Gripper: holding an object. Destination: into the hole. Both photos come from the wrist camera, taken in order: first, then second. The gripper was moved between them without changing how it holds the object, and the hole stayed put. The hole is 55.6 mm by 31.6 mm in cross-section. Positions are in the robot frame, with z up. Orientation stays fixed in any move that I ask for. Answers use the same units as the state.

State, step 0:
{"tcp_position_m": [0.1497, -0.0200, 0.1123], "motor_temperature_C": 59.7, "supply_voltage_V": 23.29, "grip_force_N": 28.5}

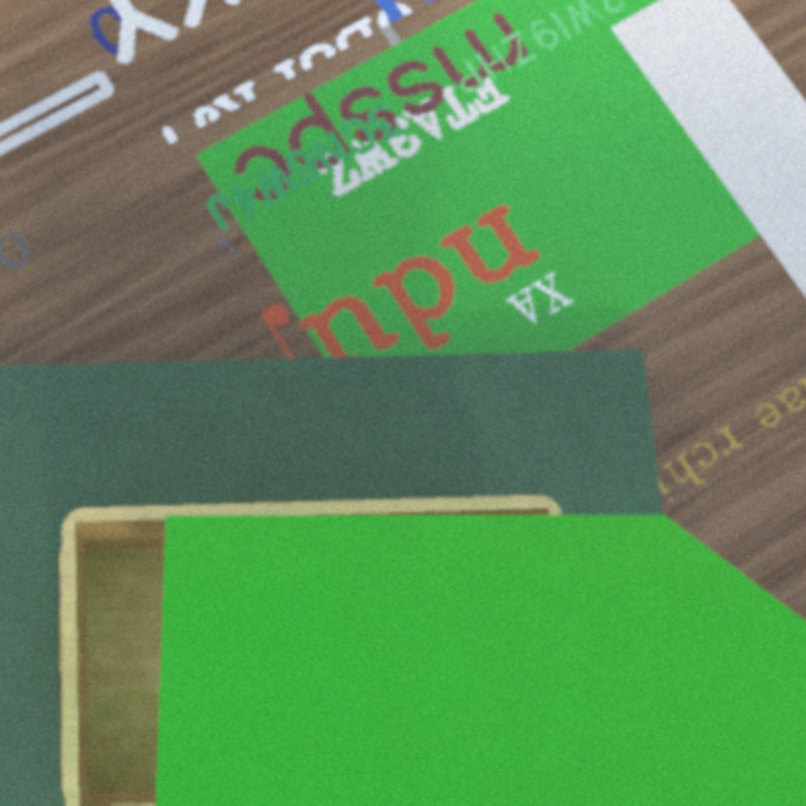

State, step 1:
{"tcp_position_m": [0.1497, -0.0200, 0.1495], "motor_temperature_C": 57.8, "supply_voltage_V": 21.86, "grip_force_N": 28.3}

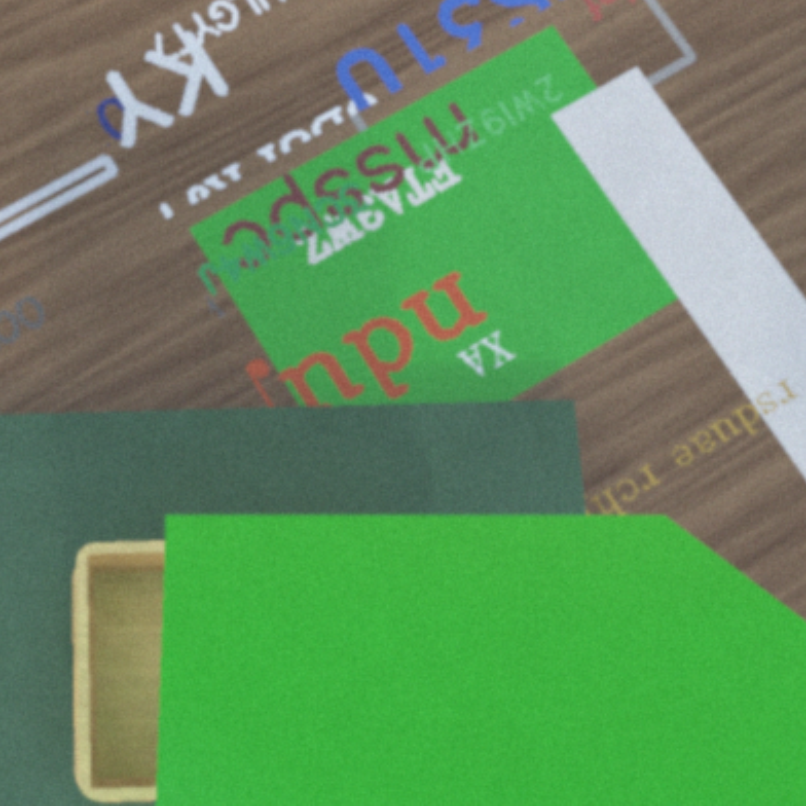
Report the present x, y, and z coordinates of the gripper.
[0.1497, -0.0200, 0.1495]
